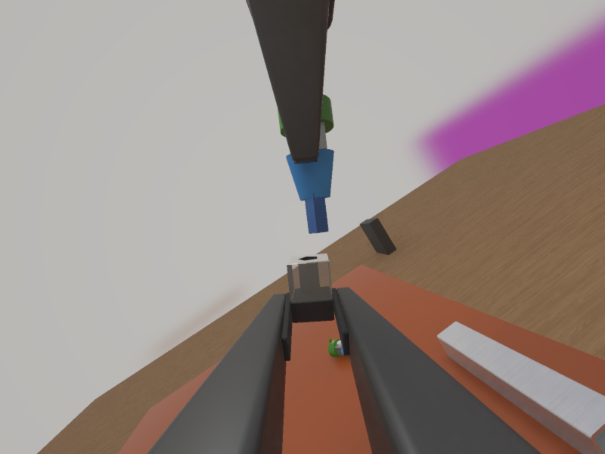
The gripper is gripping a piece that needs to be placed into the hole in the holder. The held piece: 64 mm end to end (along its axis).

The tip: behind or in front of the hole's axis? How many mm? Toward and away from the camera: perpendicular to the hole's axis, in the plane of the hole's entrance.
Unclear from this view: probably between 10.0 mm in front and 1.0 mm behind. A closer look or another angle would help.

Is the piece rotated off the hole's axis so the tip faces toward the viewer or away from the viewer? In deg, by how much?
toward, 2 degrees

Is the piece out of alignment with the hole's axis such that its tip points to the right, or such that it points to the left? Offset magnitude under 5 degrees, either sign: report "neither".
neither
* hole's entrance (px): [308, 258]
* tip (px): [319, 232]
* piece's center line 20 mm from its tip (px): [314, 193]
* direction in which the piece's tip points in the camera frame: [0.12, 0.99, 0.01]
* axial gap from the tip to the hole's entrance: 12.8 mm
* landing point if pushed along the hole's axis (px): [321, 257]
